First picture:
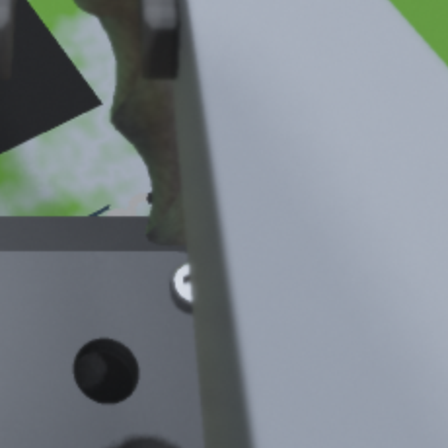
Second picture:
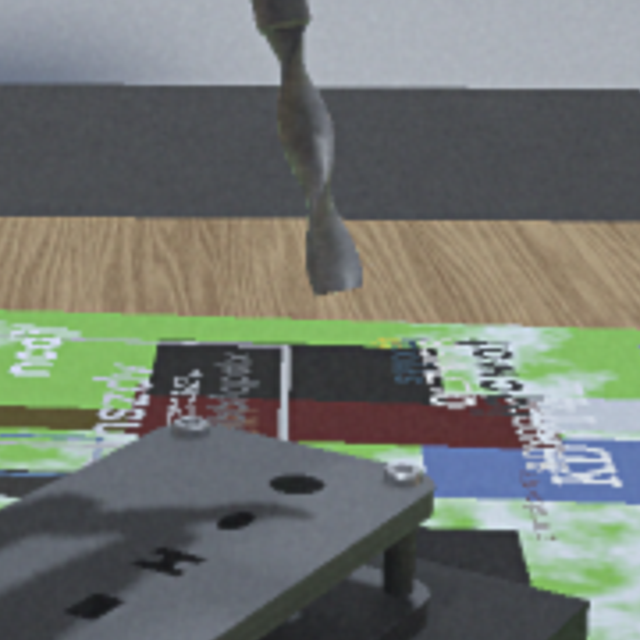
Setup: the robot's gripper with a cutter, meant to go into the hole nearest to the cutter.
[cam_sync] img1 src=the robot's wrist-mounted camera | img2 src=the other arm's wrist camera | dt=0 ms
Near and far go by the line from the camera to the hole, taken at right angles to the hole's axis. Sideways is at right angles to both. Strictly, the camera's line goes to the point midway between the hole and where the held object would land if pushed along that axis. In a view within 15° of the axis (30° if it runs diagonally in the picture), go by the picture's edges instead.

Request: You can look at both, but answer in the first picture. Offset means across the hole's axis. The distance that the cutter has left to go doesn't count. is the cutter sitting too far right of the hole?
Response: yes
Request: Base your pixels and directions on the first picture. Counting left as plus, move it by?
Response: 2.1 mm
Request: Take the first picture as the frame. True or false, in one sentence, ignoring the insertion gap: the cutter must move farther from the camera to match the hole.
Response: False, it must not move farther from the camera.
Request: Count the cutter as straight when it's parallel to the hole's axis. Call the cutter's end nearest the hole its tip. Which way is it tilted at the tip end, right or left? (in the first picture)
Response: right
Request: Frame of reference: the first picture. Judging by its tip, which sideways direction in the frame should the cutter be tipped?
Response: Left
